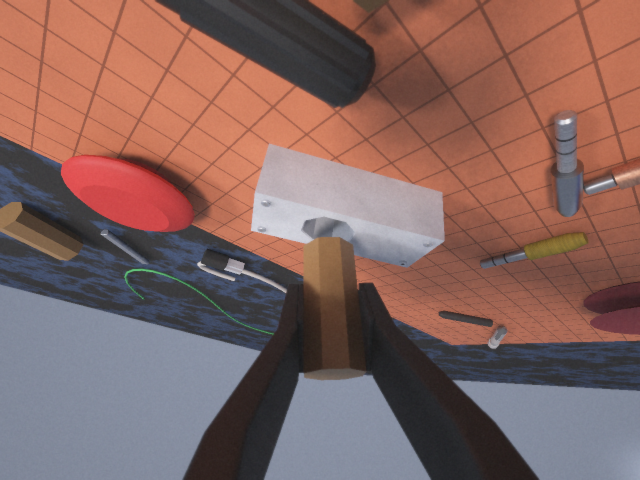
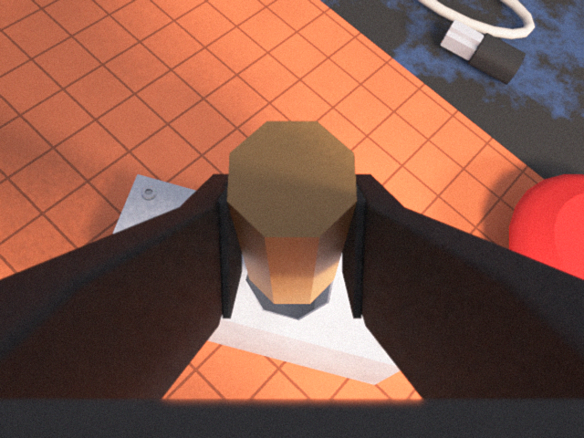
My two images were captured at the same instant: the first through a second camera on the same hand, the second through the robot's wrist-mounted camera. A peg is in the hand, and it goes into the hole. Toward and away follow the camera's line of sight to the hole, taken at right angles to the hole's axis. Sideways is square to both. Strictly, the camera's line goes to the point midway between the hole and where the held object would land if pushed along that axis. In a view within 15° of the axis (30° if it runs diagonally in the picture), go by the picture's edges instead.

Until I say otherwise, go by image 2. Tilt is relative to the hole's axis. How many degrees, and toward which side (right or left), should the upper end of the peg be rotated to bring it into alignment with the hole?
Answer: 6.7° to the right

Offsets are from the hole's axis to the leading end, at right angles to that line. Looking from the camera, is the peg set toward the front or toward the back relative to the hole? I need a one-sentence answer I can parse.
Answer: It is set toward the front.

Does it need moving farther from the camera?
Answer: Yes.

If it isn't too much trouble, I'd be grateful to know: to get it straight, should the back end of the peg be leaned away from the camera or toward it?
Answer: Away

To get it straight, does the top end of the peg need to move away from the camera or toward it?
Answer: Away

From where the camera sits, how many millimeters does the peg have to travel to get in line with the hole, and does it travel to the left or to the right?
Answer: 1 mm, to the right

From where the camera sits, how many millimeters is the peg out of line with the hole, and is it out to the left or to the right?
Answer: 1 mm, to the left

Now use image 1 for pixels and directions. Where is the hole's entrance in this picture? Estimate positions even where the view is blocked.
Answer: (327, 231)

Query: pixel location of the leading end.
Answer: (327, 250)

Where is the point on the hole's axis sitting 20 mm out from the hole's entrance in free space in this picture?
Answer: (322, 268)

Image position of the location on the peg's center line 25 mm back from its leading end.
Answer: (330, 299)

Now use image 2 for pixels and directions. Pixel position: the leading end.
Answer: (291, 262)

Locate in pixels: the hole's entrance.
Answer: (290, 274)

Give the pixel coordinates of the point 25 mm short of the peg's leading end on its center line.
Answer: (291, 232)

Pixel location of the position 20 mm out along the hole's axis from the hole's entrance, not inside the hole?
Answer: (303, 248)

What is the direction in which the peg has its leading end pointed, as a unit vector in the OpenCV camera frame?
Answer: [0.00, 0.35, 0.94]

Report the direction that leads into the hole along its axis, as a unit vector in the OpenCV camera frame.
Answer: [-0.17, 0.43, 0.89]

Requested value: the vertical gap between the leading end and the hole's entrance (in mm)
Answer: 10 mm

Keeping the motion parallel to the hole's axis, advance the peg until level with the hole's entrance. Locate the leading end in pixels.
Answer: (286, 274)

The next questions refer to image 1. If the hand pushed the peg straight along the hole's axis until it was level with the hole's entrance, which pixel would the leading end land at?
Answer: (330, 232)

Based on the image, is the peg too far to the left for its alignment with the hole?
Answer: No

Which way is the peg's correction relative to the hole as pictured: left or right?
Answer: Left
